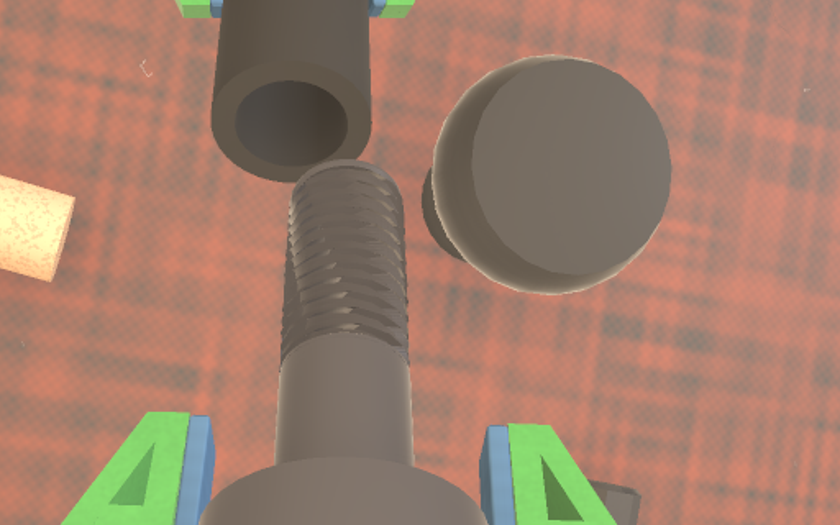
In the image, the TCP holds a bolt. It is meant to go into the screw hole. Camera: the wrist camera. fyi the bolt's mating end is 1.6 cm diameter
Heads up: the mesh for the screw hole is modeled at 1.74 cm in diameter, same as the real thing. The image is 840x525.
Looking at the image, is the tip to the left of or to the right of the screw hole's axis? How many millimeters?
8.2 mm right

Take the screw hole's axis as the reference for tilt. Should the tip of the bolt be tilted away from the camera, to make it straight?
No

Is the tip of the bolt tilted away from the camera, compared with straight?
Yes

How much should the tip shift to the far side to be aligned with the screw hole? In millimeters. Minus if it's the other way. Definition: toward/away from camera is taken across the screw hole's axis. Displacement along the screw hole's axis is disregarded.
+4.5

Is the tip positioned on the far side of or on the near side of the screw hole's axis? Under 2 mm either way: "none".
near side

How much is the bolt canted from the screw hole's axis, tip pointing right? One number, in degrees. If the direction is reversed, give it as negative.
+1

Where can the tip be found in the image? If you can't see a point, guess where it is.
(346, 200)

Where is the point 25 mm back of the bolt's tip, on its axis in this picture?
(345, 334)

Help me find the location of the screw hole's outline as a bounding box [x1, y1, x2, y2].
[234, 80, 347, 166]

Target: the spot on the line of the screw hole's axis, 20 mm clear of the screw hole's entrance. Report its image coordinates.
(287, 220)

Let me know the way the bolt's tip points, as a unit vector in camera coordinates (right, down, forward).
[0.01, -0.74, 0.68]

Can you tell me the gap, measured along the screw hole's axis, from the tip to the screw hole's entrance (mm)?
20.2

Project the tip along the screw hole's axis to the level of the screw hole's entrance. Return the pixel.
(345, 103)

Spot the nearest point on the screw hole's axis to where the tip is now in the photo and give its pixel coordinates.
(287, 222)
